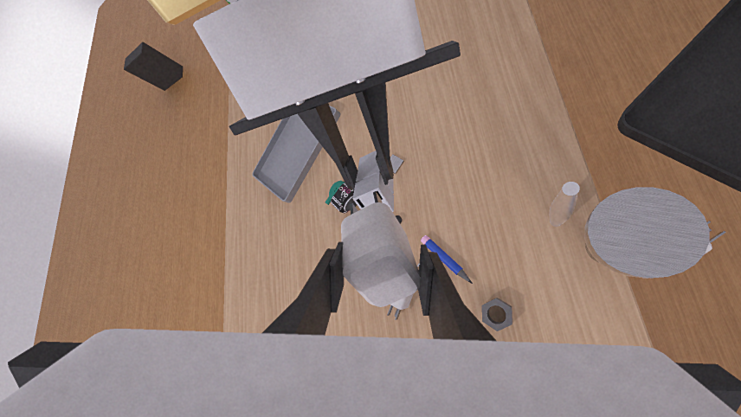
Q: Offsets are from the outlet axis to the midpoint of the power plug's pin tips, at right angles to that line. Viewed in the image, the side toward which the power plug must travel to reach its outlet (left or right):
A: Right
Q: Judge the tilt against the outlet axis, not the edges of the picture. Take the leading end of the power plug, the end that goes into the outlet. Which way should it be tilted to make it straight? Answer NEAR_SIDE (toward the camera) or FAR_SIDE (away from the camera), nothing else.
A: NEAR_SIDE
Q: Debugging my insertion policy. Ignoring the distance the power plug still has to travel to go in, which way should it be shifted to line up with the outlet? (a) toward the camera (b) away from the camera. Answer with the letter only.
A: b
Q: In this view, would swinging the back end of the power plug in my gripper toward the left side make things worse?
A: No
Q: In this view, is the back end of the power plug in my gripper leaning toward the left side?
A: No
